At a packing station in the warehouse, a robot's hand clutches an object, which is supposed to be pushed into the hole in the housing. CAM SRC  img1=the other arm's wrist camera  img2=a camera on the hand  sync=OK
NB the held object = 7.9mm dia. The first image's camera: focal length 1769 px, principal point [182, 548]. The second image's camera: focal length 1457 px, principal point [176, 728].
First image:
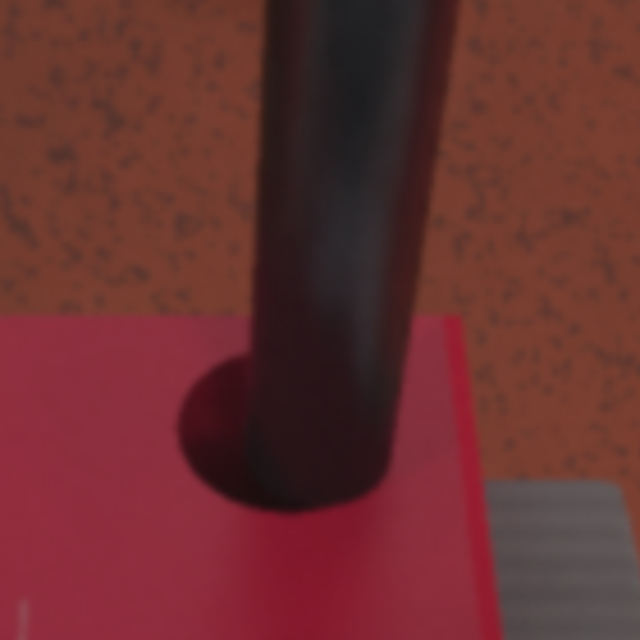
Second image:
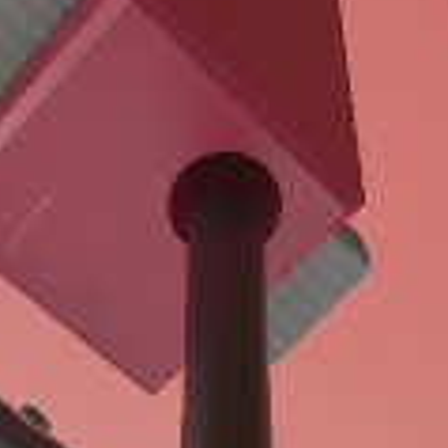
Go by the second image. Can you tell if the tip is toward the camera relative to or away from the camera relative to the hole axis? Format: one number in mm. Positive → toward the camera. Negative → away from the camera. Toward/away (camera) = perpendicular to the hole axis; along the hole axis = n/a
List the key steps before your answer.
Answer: The second image: tip at [226, 229], hole at [224, 207]
The first image: tip at [318, 449], hole at [284, 428]
Let g be the gap along the axis, d the offset away from the second image's camera, and s the offset to the right in the second image
s ≈ 0.1 mm
In the second image it looks 2.1 mm out along the axis: 0.47 g + 0.88 d = 2.1
In the first image it looks -1.0 mm out along the axis: 0.65 g - 0.49 d + 0.58 s = -1.0
Solving: g = 0.1 mm, d = 2.3 mm
=> -2.3
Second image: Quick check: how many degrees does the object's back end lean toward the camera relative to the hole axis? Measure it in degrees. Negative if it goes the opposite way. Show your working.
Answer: Tip at [226, 229]
30 mm back along its center line: [226, 403]
If it were straight, that would be at [226, 403]
The difference has a component of 0.0 px toward the camera
At about 9.5 px/mm, that's 0.0 / 9.5 = 0.0 mm
Its back end leans asin(0.0 / 30) = 0° that way
=> 0
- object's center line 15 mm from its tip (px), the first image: [338, 244]
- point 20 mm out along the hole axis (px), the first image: [305, 140]
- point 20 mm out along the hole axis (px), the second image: [224, 316]
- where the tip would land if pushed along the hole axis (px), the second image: [226, 228]
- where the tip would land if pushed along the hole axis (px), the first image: [318, 450]
